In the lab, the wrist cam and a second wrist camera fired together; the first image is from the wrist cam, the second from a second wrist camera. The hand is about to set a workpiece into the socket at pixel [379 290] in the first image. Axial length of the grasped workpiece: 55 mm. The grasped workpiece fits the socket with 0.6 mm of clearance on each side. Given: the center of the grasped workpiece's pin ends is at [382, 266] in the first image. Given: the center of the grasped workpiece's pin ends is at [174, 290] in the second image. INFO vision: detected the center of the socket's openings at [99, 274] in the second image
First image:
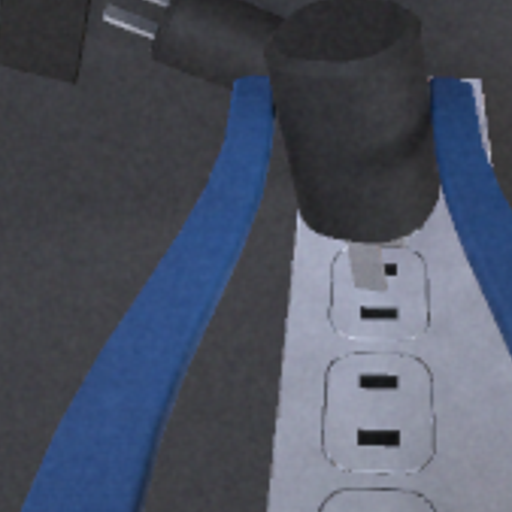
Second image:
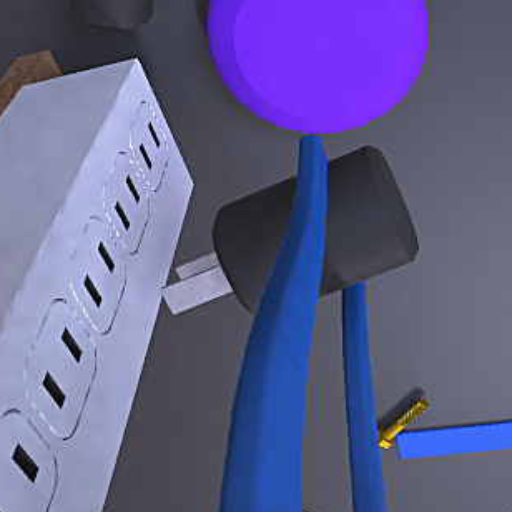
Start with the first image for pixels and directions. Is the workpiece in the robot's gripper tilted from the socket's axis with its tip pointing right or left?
right
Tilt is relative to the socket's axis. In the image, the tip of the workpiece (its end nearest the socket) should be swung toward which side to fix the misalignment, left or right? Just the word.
left
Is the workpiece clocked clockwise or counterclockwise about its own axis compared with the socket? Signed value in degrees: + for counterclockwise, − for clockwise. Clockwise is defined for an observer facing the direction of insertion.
-19
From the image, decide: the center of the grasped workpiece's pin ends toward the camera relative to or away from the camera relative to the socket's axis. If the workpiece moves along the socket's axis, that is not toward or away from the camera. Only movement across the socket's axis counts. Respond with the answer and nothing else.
toward
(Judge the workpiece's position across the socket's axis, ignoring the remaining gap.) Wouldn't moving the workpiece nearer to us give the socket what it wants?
No
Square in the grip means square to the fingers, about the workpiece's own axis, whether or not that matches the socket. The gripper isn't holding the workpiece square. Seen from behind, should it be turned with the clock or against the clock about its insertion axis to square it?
It should be turned against the clock.
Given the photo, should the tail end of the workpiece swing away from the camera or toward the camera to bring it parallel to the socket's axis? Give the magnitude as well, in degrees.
4° toward
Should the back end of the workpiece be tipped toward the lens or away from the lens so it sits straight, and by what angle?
Toward the lens, 4°
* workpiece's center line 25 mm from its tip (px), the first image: [365, 168]
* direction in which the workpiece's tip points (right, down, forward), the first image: [0.14, 0.83, 0.55]
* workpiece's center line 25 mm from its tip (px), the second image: [272, 250]
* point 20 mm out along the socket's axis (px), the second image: [176, 258]
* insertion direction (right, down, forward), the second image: [-0.97, 0.20, 0.15]
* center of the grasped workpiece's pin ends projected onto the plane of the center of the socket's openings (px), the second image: [86, 307]
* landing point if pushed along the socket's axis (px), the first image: [378, 334]
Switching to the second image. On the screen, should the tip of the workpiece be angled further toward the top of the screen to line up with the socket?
Yes
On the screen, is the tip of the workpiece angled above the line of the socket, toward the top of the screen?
No
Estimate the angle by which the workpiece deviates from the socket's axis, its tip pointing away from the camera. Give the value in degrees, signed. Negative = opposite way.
+2
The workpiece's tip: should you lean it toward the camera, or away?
toward
